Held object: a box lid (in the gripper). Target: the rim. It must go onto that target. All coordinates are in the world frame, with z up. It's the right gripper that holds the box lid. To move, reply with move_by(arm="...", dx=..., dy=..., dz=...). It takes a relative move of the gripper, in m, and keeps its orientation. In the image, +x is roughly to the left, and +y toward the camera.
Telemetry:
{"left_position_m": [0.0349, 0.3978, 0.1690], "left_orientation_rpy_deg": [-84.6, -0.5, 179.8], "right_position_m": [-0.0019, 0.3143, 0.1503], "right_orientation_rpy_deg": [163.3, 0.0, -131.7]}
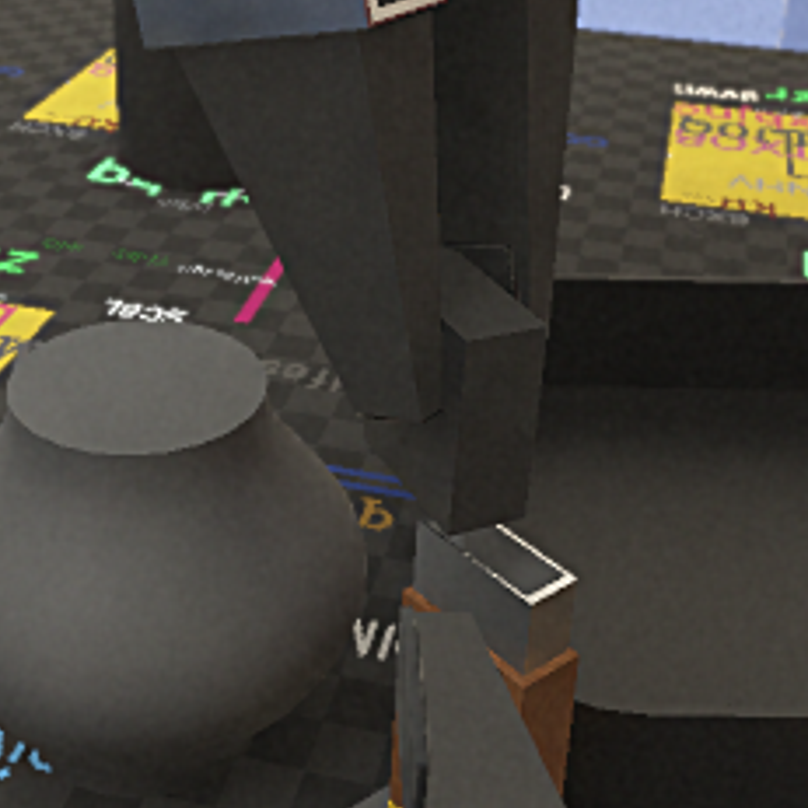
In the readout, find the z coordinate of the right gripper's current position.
0.1503
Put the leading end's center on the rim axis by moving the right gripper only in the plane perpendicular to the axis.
move_by(arm="right", dx=-0.0082, dy=0.0090, dz=0.0000)
